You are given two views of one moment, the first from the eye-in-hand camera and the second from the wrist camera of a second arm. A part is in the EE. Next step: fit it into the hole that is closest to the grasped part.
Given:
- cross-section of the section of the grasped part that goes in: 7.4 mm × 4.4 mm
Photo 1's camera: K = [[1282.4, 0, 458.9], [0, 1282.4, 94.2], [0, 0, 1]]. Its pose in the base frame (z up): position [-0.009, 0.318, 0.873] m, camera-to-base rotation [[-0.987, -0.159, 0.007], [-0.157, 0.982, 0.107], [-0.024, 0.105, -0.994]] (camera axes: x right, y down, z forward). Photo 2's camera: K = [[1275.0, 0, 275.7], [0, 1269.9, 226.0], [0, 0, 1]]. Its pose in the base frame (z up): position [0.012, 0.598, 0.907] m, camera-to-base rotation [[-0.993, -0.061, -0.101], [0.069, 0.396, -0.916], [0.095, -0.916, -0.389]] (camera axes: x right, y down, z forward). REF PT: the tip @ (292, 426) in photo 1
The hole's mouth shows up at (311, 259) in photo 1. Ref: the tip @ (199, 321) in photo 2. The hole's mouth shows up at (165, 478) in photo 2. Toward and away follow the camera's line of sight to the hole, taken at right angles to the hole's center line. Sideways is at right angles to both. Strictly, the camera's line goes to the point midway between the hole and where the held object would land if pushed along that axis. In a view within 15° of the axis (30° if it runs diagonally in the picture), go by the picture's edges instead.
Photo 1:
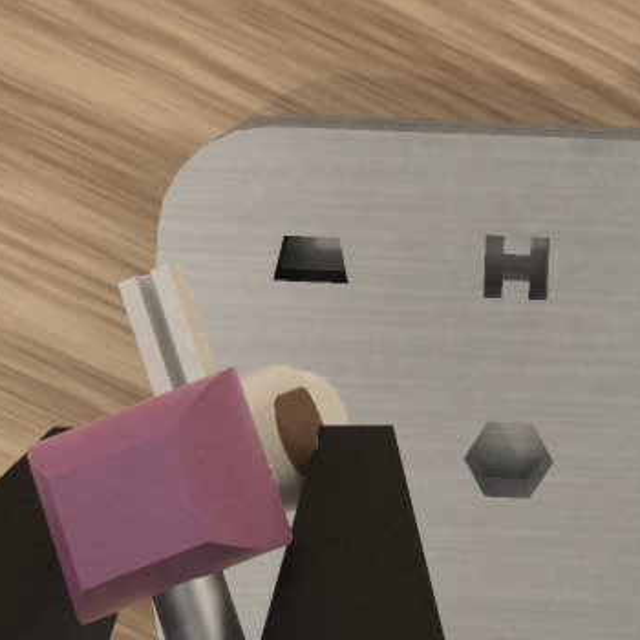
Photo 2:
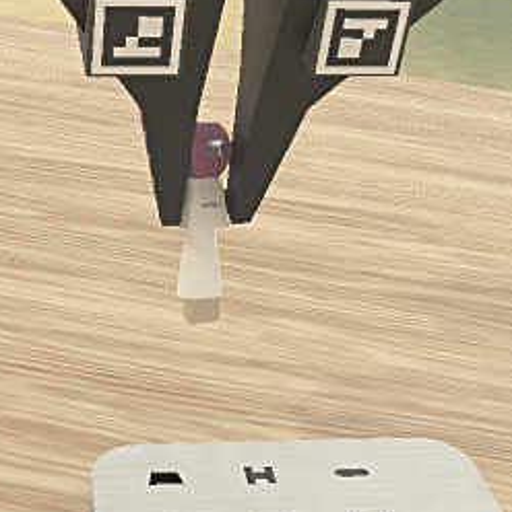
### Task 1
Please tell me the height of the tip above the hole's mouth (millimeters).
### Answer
41.8 mm

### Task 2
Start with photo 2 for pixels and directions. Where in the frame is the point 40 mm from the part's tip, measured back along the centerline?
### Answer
(201, 136)

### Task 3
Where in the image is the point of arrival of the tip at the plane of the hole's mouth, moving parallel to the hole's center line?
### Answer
(186, 484)

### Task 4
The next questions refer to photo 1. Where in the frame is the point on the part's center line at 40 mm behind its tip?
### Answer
(146, 500)

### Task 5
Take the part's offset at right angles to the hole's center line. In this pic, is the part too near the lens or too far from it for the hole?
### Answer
Too far

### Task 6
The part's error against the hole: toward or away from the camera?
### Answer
Away

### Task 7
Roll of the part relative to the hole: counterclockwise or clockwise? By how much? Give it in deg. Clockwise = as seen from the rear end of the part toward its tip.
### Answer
counterclockwise, 23 deg

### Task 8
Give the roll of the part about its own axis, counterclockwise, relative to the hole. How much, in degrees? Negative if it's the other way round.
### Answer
23

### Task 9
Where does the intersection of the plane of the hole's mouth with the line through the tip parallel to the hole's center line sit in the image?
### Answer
(351, 285)

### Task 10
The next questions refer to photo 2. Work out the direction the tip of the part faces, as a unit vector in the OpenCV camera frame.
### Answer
[-0.02, 0.99, 0.13]

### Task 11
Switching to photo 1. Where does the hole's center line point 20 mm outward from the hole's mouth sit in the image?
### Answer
(281, 309)

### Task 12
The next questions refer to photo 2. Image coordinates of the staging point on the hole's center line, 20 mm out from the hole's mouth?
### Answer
(170, 402)

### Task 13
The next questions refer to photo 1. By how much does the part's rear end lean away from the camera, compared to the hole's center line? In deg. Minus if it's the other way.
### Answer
-14

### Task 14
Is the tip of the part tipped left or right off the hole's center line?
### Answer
right

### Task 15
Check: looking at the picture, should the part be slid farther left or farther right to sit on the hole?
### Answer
Farther left

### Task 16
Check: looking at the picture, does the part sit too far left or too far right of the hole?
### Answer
Too far right

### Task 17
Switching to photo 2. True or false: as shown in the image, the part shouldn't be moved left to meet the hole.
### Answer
False
